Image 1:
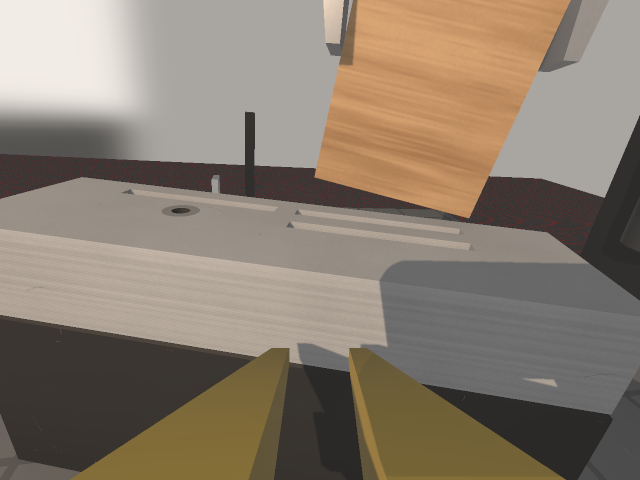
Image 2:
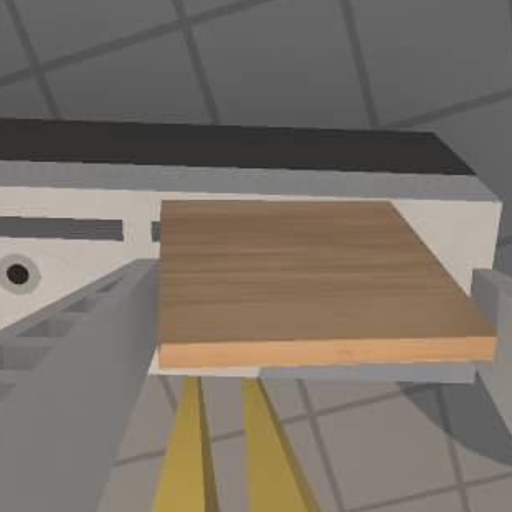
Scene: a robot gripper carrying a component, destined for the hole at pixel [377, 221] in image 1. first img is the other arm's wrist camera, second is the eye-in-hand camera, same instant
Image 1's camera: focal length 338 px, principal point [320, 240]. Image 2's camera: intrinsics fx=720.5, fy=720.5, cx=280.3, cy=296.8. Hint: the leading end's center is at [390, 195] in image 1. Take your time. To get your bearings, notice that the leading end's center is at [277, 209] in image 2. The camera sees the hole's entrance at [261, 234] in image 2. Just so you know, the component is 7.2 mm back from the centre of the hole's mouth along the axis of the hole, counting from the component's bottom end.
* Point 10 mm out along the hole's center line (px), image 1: [381, 193]
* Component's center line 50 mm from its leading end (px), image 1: [443, 37]
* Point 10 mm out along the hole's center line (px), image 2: [260, 247]
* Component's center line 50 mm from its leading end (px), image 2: [314, 303]
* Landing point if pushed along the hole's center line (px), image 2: [277, 201]
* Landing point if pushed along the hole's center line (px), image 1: [387, 214]

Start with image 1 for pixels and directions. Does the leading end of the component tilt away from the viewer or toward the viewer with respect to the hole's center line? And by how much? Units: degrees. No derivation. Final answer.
Away, 3°

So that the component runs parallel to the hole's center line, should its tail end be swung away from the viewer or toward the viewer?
Away

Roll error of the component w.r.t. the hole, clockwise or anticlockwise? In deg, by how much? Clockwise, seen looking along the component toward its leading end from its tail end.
Clockwise, 1°

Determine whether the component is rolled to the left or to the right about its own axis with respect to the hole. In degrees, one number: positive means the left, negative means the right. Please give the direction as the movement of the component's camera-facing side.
1

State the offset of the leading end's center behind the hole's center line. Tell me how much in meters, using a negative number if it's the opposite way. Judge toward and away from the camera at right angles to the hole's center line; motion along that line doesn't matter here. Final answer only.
0.0093

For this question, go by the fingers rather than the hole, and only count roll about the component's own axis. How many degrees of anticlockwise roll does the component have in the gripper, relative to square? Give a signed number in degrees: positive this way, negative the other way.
-1

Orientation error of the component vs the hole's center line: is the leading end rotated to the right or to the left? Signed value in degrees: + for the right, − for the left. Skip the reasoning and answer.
-9
